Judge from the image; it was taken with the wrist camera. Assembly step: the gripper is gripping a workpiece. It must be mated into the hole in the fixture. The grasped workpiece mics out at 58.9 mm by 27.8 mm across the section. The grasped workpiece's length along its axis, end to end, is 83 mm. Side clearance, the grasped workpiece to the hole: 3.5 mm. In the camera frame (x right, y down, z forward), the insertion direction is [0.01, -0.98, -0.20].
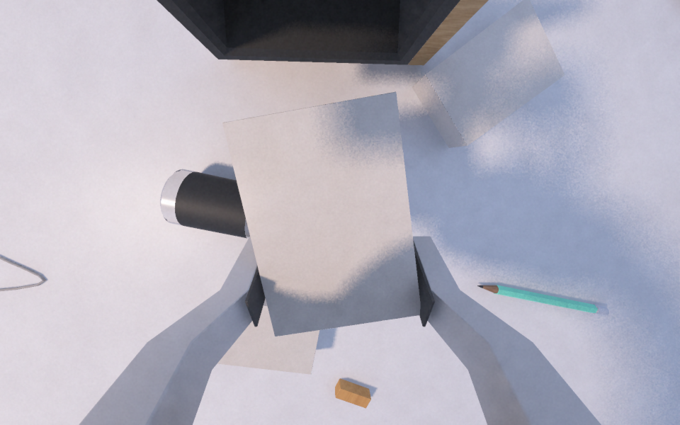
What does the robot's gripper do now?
Swing the workpiece's rear end 10° left, pivoting on its leading end. Twist it 3° clockwise, as seen from its rear end. Move the workpiece 12.8 mm closer to the camera. Then push it straight in.
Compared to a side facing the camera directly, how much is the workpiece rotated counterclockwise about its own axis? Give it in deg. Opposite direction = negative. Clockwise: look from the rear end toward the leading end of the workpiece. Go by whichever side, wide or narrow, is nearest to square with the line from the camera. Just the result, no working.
+4
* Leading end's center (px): [312, 115]
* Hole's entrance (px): [311, 32]
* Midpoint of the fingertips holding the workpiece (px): [340, 249]
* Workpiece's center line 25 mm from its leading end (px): [324, 179]
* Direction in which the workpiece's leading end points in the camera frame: [-0.16, -0.97, -0.19]
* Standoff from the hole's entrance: 22.7 mm
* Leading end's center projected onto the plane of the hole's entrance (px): [311, 50]
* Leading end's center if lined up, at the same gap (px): [312, 108]
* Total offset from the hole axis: 12.8 mm
